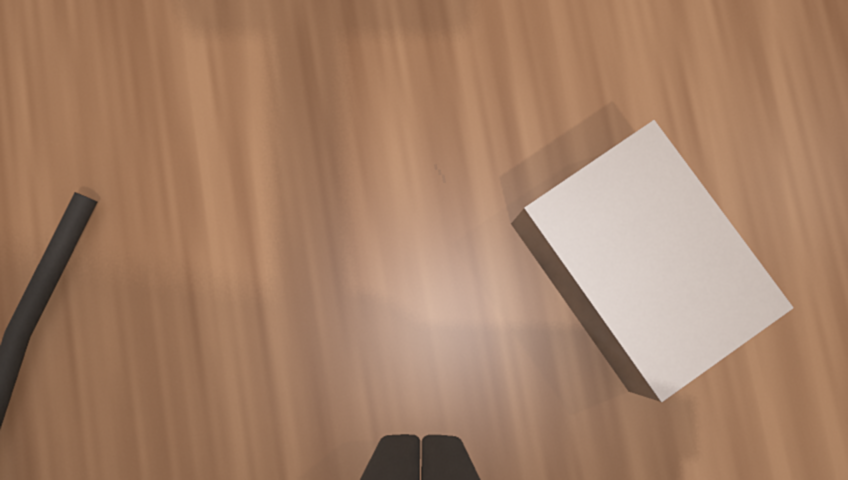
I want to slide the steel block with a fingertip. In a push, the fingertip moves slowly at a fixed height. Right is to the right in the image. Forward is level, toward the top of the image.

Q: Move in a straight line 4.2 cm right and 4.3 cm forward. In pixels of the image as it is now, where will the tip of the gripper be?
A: (636, 216)

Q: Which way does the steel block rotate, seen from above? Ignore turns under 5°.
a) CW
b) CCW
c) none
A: a

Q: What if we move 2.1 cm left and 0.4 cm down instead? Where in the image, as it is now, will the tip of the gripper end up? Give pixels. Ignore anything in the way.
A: (313, 442)

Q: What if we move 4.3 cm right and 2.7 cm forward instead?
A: (648, 301)
